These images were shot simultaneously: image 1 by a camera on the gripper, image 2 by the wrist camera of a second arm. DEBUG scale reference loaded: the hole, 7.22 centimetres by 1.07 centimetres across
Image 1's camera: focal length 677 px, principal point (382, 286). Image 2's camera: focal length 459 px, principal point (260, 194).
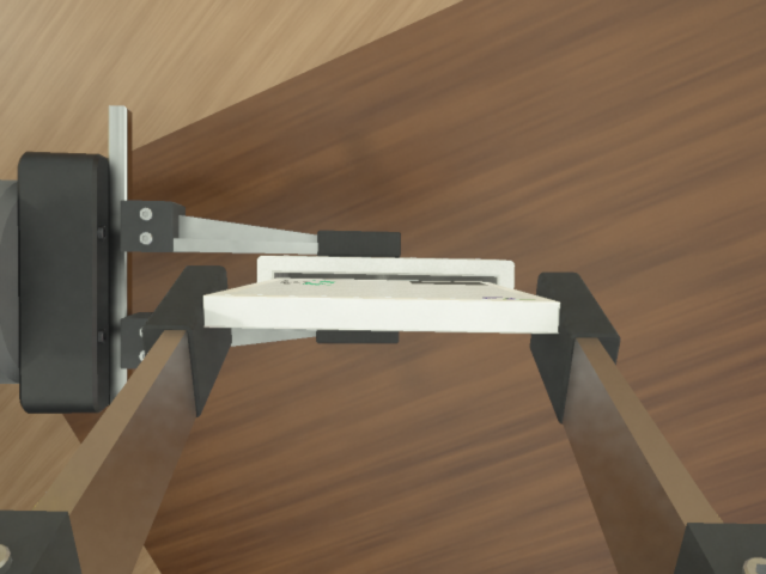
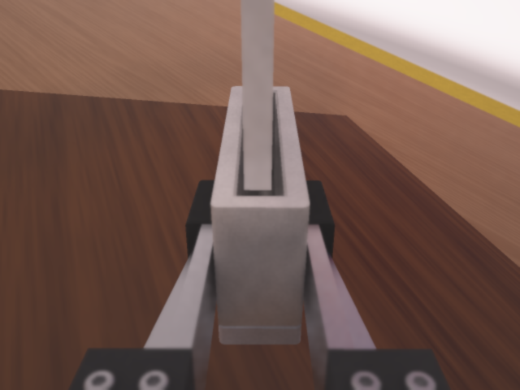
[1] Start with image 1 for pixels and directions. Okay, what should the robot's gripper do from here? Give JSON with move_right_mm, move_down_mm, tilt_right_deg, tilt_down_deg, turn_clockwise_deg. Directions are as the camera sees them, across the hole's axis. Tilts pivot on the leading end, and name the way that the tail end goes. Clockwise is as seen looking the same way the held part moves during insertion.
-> {"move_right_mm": 1.1, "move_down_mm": 0.6, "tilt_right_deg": 0, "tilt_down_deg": 0, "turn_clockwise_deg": 0}

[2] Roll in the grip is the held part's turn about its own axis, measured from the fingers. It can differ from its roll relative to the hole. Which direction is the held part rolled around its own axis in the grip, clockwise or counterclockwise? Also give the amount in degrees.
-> 0°

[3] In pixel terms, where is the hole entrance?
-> (385, 291)

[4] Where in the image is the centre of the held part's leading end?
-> (381, 289)

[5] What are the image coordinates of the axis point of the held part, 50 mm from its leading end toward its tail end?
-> (381, 300)

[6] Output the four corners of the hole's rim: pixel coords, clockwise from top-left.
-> (273, 272), (497, 276), (496, 309), (273, 305)

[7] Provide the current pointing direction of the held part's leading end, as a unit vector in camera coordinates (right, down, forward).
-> [0.00, -0.05, 1.00]

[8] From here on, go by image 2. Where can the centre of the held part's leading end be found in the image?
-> (258, 131)

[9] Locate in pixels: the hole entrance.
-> (260, 130)

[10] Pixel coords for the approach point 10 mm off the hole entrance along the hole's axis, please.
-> (260, 97)

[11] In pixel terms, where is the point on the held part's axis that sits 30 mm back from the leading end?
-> (258, 21)

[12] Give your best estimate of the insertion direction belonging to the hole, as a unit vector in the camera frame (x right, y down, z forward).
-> [0.00, 0.86, 0.51]

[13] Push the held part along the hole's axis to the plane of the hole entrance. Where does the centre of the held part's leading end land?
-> (258, 132)

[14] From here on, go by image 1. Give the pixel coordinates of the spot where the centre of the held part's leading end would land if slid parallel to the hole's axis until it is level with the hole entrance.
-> (381, 289)

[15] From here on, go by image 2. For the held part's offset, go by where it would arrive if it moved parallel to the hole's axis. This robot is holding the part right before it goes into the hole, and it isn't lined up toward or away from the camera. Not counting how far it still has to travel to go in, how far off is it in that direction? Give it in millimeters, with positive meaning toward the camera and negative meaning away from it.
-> +1.1 mm
